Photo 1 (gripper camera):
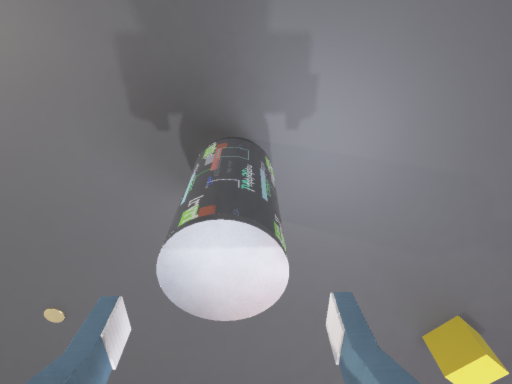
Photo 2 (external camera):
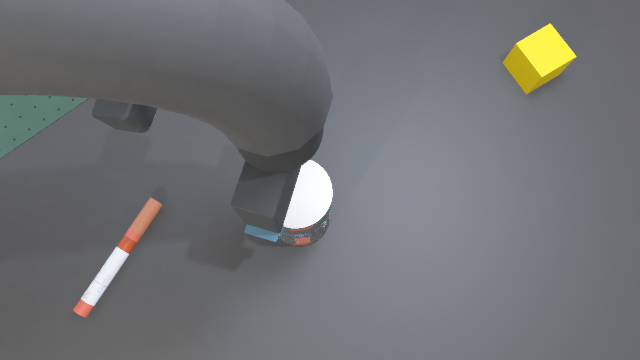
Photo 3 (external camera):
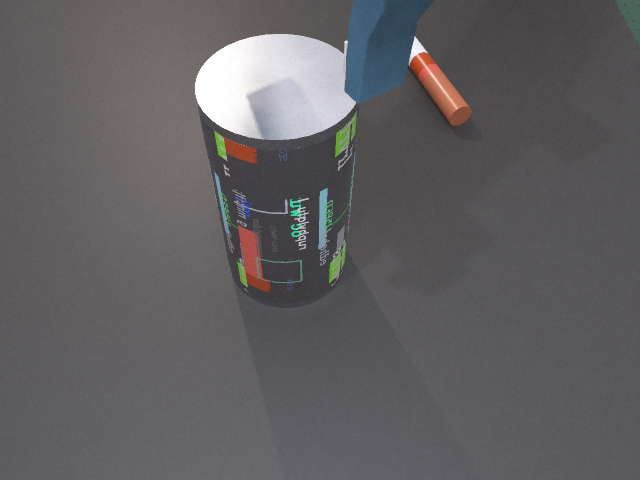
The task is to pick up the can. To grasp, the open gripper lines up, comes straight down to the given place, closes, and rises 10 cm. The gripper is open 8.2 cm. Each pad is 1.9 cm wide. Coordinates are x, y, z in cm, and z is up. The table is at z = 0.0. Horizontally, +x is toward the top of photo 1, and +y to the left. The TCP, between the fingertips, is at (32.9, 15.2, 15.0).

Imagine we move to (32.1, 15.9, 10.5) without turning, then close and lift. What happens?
It's held firmly, and lifts cleanly.

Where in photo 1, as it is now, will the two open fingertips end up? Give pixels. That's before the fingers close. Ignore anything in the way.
(146, 257) and (296, 254)
